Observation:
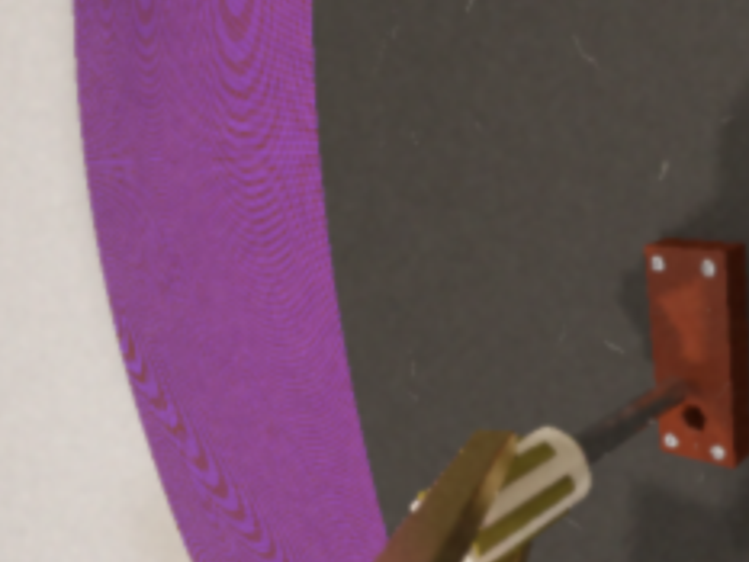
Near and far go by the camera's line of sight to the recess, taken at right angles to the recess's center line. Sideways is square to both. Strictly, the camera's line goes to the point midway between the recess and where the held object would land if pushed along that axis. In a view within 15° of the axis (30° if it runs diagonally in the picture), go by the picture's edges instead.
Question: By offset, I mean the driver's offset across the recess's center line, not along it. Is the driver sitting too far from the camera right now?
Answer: No

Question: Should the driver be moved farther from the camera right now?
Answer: Yes

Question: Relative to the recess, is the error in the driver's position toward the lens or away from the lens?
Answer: Toward the lens

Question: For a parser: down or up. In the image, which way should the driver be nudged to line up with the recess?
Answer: down

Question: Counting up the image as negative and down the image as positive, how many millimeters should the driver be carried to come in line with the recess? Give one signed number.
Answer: +11.0 mm

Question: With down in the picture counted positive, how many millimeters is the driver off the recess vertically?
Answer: -11.0 mm
